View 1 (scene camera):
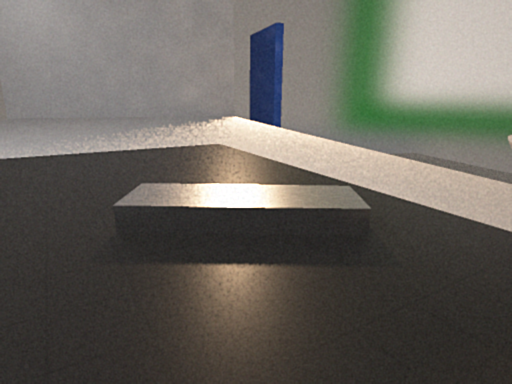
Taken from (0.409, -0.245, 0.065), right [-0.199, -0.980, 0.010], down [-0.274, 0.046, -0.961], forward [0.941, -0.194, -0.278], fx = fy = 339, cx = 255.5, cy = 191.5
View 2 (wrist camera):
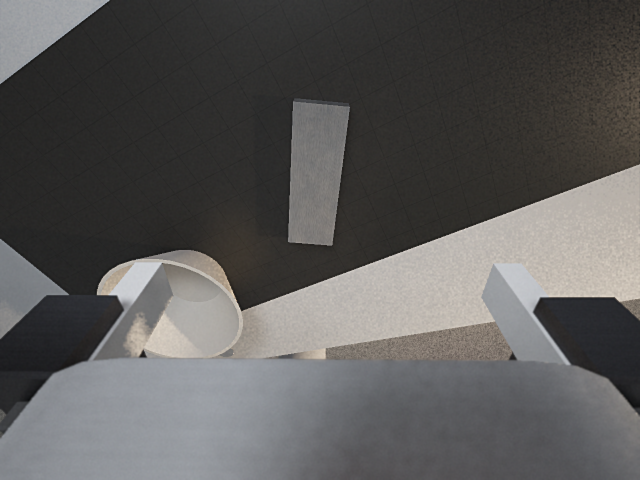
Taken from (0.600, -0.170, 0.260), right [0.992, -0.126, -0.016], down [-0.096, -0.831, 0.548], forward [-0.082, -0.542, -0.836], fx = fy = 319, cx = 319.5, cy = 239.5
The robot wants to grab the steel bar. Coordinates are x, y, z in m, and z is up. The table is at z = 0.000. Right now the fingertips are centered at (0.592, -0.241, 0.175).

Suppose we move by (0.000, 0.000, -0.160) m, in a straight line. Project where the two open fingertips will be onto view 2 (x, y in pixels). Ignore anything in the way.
(255, 142) and (397, 141)

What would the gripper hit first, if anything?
Nothing

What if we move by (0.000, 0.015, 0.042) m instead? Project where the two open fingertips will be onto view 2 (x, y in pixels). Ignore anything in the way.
(61, 348) and (580, 352)

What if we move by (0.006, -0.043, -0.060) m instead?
(251, 266) and (440, 266)
